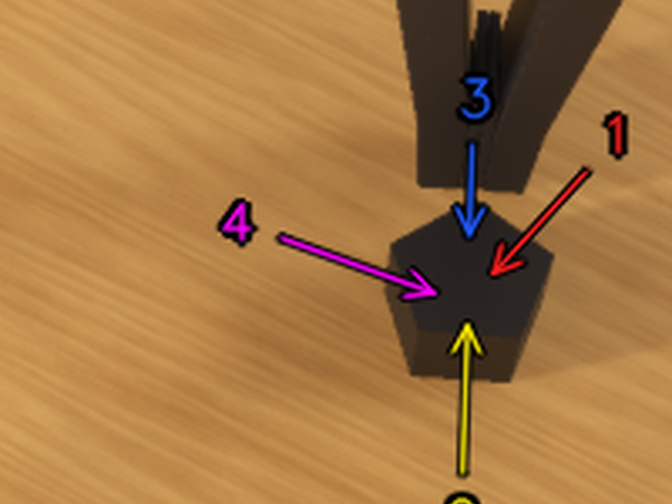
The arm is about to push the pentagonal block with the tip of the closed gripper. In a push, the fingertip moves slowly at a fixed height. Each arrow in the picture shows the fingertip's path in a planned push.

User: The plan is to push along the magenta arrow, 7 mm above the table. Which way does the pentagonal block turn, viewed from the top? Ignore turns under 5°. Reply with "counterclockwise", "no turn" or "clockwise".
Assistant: no turn
